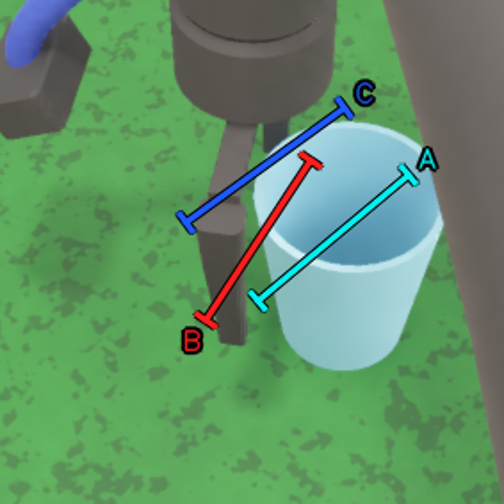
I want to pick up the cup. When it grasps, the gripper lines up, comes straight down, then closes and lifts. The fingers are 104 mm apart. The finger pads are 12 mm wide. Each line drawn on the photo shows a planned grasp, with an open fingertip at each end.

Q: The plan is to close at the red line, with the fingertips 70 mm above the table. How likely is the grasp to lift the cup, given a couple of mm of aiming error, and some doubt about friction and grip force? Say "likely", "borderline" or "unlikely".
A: unlikely
